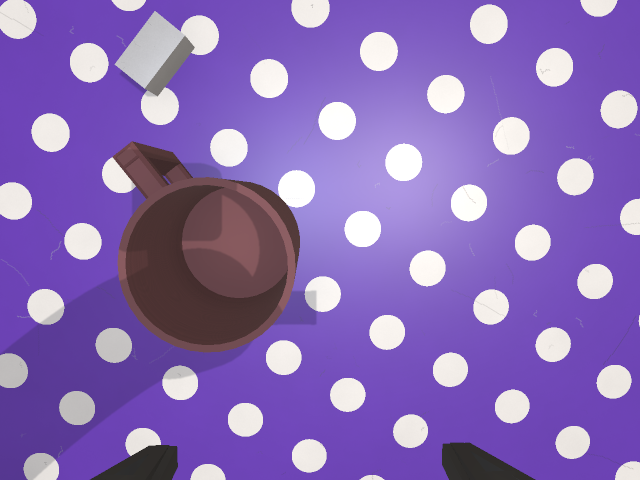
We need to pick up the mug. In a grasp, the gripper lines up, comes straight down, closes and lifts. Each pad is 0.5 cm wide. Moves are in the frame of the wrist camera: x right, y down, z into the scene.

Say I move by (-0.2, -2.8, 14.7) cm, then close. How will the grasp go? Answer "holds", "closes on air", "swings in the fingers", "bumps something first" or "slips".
holds

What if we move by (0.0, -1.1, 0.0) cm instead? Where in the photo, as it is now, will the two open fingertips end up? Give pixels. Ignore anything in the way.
(178, 409) and (441, 407)

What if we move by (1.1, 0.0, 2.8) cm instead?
(242, 414) and (455, 412)

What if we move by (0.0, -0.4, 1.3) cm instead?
(191, 421) and (429, 419)
